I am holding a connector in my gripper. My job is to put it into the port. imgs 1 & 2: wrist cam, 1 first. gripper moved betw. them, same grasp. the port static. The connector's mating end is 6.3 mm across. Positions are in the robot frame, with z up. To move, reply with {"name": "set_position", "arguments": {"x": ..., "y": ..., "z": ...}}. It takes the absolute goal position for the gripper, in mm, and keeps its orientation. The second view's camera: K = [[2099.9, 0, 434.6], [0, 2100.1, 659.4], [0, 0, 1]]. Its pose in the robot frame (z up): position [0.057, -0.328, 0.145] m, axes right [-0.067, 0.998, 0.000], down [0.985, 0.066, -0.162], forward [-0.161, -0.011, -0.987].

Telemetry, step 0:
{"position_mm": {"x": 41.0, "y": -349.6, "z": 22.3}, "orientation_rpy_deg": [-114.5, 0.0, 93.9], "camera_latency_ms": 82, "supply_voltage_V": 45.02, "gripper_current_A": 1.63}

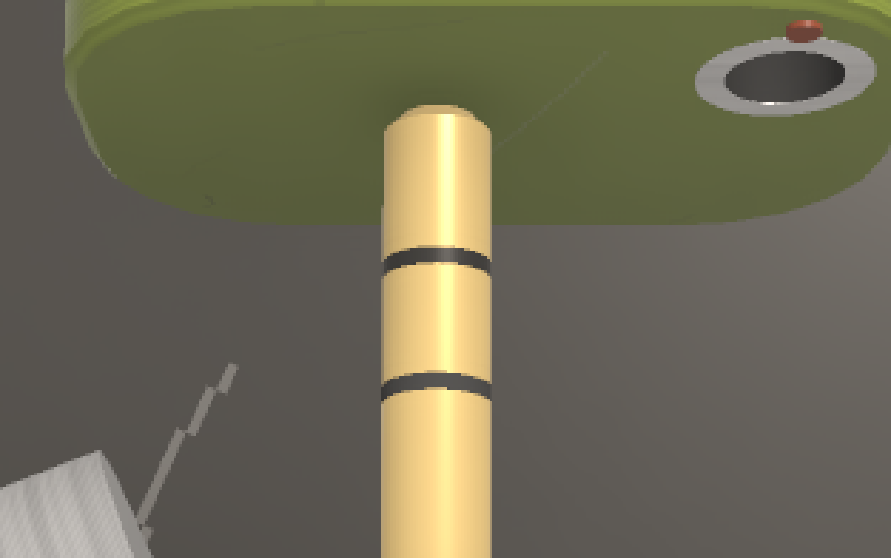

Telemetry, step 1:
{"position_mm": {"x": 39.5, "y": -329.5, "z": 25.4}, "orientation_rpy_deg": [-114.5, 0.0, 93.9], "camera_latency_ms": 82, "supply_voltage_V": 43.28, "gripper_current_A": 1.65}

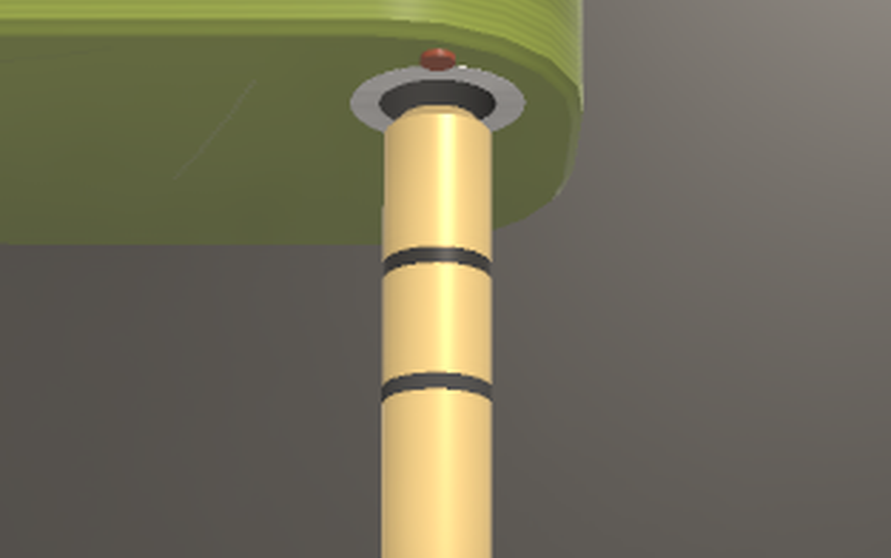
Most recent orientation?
[-114.5, 0.0, 93.9]
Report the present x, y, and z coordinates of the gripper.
{"x": 39.5, "y": -329.5, "z": 25.4}
